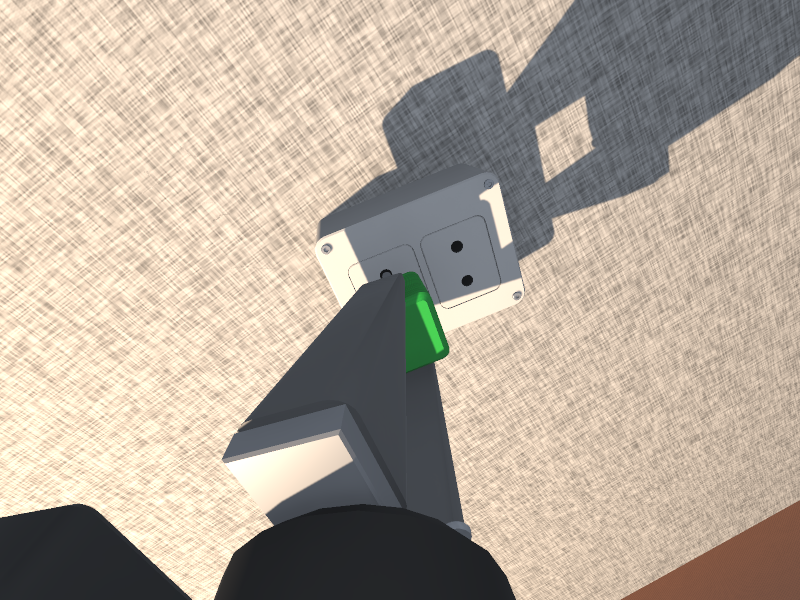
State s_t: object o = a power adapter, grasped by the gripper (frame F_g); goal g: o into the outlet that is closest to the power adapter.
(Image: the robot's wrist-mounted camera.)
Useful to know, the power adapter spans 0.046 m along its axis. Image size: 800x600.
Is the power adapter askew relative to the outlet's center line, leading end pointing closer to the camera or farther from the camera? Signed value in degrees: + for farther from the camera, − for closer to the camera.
0.0
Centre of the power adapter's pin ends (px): (393, 292)
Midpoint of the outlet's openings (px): (392, 291)
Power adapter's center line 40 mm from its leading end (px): (408, 331)
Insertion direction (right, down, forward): [-0.16, -0.41, 0.90]
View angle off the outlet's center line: 24.5°
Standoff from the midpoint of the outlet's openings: 1.1 mm
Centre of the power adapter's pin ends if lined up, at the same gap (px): (393, 292)
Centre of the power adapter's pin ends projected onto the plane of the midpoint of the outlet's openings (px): (393, 291)
